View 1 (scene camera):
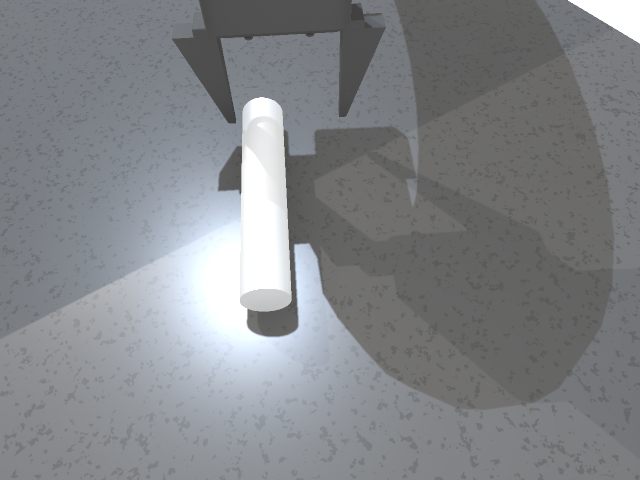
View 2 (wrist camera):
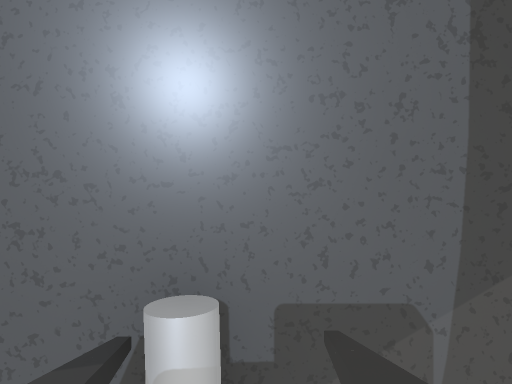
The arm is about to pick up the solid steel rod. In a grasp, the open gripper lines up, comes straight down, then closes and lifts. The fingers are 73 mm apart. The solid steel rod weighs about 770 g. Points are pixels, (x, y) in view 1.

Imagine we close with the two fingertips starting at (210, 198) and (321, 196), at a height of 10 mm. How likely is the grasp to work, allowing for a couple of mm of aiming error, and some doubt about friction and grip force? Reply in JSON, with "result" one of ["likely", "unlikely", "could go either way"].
{"result": "likely"}
